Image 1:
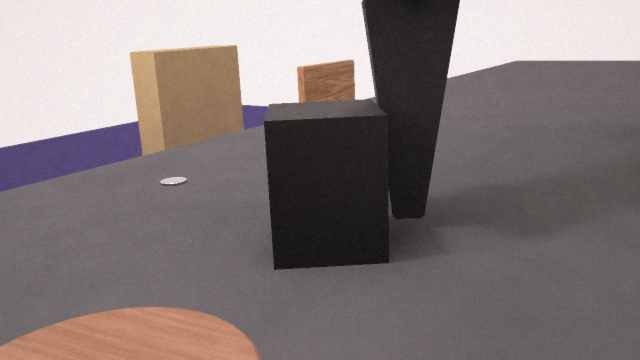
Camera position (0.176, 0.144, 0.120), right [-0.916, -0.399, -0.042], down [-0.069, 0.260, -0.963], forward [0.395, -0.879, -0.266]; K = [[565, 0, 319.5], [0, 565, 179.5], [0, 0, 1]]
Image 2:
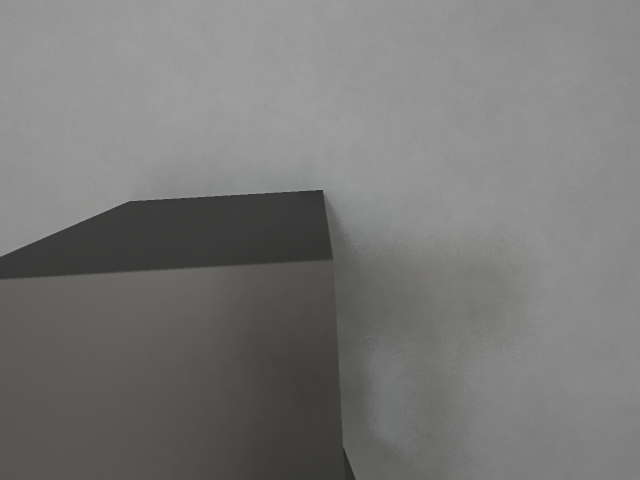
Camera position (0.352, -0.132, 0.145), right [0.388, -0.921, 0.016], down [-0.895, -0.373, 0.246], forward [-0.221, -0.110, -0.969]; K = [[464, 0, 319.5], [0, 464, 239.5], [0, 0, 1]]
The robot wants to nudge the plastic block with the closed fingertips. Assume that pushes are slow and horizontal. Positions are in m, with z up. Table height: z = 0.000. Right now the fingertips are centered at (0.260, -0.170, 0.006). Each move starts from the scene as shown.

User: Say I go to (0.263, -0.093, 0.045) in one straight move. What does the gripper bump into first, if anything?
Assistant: The plastic block

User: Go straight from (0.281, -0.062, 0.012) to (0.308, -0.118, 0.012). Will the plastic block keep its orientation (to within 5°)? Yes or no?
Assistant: No

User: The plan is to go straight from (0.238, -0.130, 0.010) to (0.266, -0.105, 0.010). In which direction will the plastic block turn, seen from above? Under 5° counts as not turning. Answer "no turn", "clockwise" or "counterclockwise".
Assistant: clockwise

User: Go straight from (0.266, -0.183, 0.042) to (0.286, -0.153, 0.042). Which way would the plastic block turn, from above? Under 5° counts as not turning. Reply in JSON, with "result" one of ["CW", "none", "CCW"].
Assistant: {"result": "CCW"}

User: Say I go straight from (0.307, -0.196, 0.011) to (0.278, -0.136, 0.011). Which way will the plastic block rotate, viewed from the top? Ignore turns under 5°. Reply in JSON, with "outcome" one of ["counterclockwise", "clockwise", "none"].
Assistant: {"outcome": "clockwise"}

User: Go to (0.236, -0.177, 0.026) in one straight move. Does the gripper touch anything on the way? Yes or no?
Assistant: No
